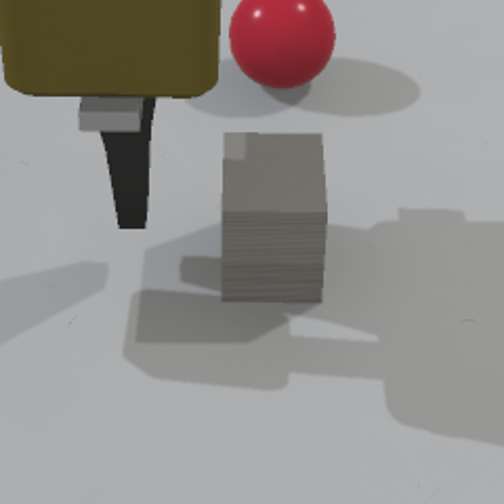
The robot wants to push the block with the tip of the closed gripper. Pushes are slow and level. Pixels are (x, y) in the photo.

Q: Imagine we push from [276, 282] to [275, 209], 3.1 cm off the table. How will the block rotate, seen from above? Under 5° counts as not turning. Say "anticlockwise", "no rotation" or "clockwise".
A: no rotation
